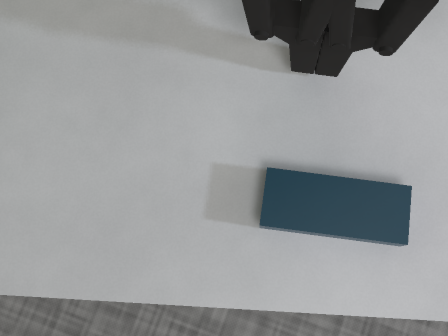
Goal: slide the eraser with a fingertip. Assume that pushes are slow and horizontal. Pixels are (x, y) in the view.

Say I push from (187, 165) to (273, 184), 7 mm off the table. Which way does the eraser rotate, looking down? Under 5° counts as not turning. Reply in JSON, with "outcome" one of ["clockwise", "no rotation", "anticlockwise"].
{"outcome": "no rotation"}
